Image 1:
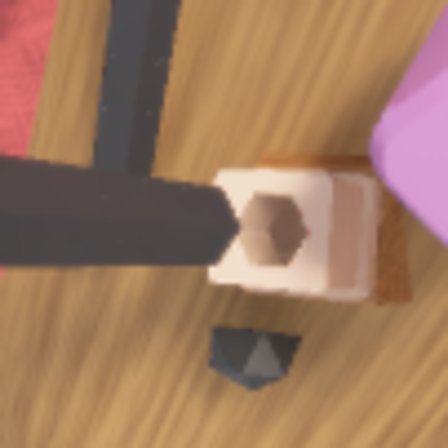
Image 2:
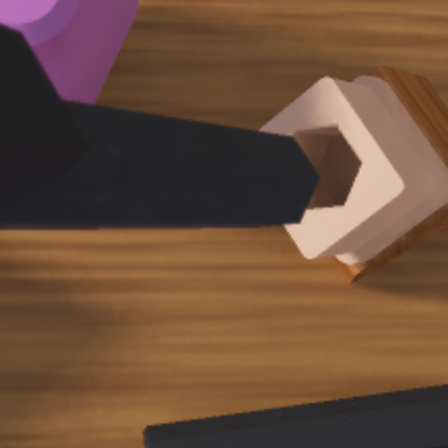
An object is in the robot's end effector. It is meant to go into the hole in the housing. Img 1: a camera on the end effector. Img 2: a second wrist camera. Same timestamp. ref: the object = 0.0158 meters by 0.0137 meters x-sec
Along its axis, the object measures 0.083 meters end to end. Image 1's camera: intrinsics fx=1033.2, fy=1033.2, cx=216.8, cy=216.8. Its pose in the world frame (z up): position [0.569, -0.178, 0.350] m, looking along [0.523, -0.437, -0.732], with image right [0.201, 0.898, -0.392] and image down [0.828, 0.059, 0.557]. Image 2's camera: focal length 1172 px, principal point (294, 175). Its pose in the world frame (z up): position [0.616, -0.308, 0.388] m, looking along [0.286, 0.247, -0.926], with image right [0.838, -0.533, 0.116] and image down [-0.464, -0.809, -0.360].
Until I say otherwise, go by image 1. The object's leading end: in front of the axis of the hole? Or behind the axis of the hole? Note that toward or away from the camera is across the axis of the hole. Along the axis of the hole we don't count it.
behind

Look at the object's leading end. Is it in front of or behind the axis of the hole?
behind
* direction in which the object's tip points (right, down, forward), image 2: [0.41, 0.04, 0.91]
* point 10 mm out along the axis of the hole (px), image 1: (248, 227)
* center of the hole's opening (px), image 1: (269, 229)
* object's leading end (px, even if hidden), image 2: (276, 182)
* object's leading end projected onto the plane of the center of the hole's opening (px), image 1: (253, 229)

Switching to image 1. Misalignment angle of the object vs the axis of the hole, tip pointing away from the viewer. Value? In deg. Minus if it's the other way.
+1
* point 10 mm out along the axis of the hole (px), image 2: (294, 167)
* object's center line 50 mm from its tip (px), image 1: (45, 214)
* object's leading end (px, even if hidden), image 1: (203, 225)

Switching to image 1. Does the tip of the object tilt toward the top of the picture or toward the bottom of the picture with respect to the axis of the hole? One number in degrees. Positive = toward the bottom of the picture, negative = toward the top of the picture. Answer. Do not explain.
-1
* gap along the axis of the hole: 22.1 mm
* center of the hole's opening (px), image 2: (318, 168)
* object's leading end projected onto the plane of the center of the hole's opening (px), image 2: (329, 183)
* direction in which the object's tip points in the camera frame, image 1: [0.41, 0.04, 0.91]
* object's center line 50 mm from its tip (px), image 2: (96, 169)

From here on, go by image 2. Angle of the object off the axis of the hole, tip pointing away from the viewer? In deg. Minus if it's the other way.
0
